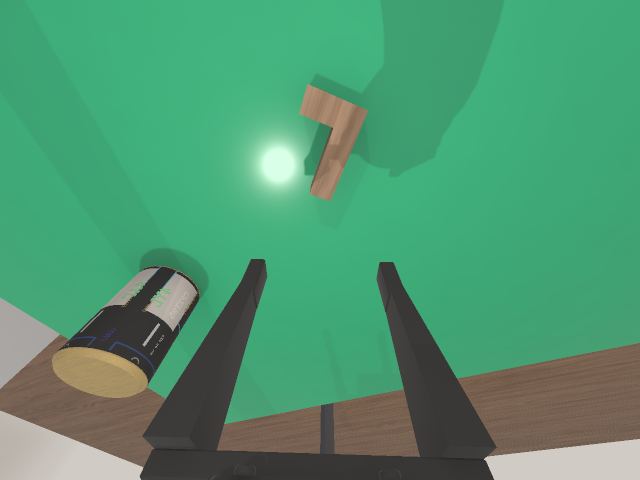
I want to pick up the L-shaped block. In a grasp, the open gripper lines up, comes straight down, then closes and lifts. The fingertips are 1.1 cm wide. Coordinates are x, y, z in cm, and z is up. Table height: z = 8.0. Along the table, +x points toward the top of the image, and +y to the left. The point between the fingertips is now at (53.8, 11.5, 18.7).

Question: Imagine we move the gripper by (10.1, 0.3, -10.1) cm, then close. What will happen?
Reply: The fingers miss it, and close on air.

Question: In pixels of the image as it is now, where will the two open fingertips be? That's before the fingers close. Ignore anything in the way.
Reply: (275, 65) and (365, 66)

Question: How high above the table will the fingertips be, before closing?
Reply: 0.6 cm
